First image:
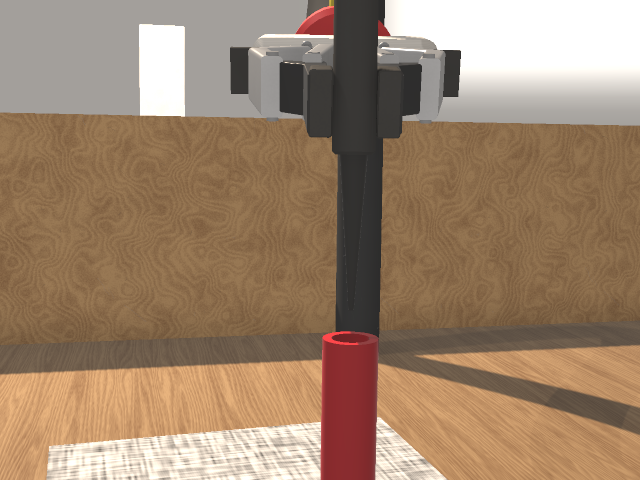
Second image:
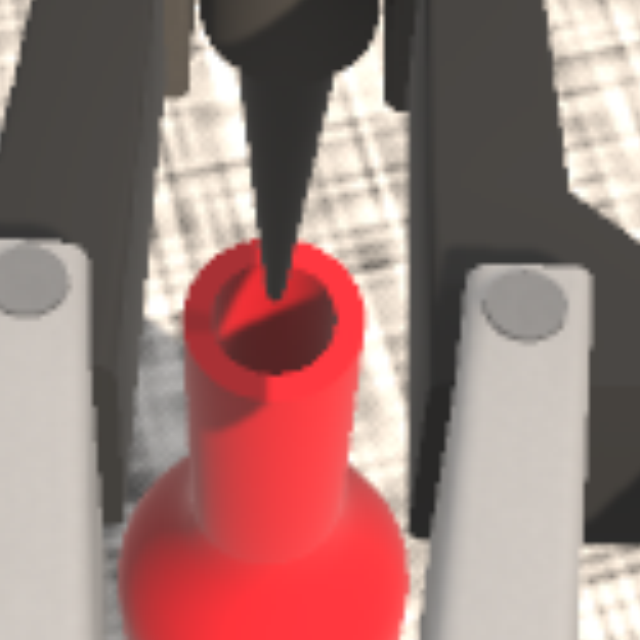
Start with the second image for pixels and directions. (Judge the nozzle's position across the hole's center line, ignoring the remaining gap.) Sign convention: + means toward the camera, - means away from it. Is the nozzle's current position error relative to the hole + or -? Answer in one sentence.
The error is +.
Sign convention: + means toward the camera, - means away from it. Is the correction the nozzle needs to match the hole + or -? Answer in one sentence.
The correction is -.
